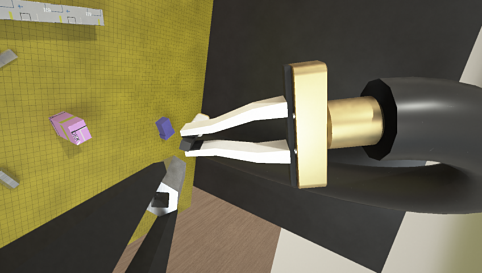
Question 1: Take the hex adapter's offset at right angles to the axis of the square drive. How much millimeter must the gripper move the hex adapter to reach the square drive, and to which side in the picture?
1.8 mm to the left
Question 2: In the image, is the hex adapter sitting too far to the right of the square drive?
Yes
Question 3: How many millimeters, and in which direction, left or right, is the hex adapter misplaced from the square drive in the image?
1.8 mm, right
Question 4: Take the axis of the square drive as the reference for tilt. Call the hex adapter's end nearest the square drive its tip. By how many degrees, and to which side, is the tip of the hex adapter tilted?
9.8° to the left
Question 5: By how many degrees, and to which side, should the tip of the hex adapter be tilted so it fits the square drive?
9.8° to the right
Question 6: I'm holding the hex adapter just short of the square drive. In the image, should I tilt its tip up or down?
Up
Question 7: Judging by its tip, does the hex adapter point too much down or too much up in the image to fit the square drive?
down
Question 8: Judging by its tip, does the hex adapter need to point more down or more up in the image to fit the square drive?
up
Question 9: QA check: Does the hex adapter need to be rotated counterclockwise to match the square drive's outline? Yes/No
No
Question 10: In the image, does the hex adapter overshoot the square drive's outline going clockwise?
No.
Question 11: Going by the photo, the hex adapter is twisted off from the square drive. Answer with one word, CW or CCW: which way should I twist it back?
CW
